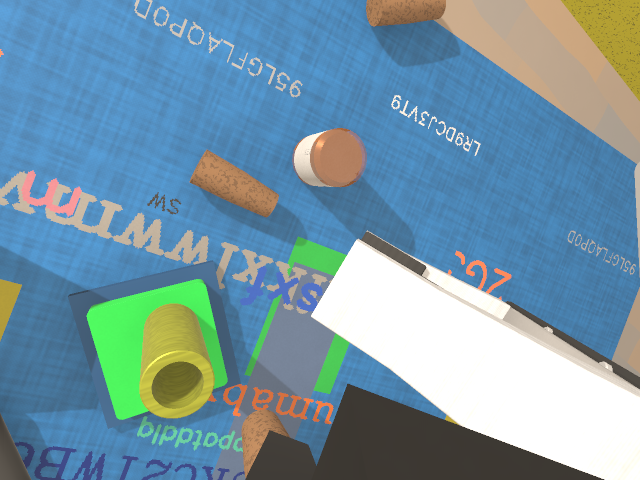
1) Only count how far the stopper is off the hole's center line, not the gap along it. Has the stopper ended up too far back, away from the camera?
Yes
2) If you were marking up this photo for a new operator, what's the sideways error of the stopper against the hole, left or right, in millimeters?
Right, 20.5 mm
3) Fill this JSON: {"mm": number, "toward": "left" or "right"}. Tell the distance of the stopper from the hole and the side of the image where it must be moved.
{"mm": 20.5, "toward": "left"}
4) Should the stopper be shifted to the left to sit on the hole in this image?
Yes
